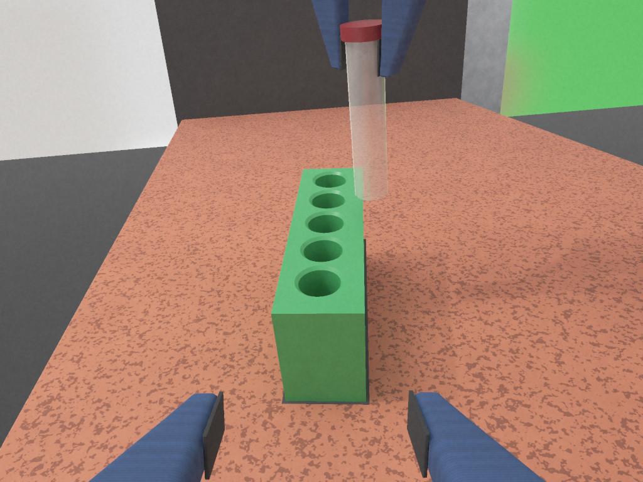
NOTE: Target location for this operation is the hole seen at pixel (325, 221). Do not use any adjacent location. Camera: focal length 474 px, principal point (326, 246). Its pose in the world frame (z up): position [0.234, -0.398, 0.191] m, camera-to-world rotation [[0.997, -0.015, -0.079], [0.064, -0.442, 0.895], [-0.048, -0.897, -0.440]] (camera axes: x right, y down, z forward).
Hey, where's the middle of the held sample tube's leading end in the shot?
(371, 194)

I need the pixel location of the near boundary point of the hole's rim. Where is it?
(325, 231)

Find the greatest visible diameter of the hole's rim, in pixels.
36 px

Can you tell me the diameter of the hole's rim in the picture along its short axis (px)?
19 px

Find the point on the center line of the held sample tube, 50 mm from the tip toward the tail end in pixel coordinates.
(367, 115)

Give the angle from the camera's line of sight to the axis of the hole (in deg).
59 degrees

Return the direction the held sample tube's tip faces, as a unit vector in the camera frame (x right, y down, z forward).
[0.09, 0.84, 0.54]

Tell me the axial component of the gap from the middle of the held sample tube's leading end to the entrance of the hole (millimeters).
10.3 mm

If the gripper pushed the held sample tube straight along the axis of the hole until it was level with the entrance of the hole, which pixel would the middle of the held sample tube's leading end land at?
(371, 208)

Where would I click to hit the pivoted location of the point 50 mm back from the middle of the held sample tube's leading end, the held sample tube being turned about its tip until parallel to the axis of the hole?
(371, 115)

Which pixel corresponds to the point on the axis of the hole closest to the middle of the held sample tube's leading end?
(324, 207)

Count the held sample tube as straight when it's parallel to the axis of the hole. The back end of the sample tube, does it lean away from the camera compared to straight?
Yes

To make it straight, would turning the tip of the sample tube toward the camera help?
No

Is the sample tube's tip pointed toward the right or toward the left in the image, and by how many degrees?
Toward the right, 2°

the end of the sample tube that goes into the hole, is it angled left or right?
right

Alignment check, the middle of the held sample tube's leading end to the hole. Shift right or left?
left

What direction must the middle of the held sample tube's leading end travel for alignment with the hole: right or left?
left

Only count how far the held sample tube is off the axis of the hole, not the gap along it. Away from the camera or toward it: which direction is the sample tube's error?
Away from the camera.

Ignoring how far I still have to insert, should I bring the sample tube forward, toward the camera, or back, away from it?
I should bring it forward.

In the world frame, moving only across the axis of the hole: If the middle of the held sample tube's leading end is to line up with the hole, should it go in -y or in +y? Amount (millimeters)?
-y, 14.4 mm

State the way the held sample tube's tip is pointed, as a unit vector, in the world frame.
[0.04, 0.12, -0.99]

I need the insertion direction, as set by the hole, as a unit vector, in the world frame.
[0.00, 0.15, -0.99]

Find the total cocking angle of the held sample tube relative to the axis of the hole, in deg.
3 degrees

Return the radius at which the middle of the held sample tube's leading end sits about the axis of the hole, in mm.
31.9 mm
